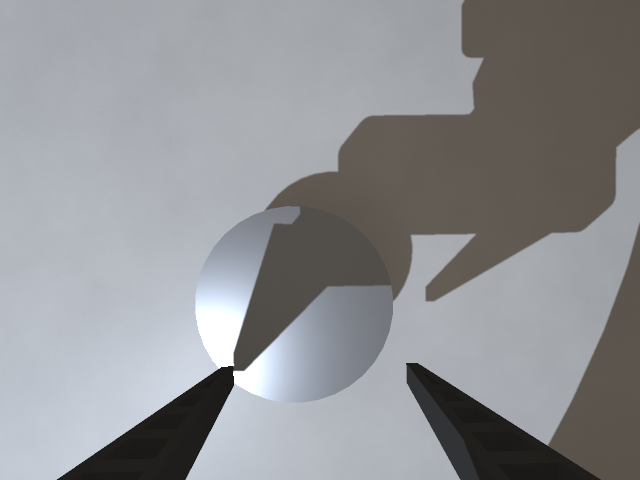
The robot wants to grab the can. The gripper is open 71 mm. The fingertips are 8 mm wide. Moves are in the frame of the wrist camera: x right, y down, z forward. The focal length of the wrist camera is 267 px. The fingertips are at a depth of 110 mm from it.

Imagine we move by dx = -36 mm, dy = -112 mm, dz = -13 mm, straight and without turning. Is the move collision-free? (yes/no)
yes

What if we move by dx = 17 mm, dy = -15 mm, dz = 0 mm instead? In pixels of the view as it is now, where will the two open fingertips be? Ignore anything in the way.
(276, 339) and (448, 336)
